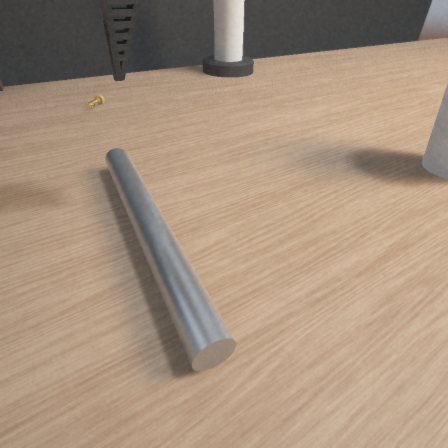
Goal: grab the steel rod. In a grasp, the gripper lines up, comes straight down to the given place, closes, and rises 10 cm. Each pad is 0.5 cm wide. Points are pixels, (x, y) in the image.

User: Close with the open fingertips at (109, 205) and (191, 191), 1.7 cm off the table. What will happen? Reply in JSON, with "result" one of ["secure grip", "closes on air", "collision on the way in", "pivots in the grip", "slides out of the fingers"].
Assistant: {"result": "slides out of the fingers"}
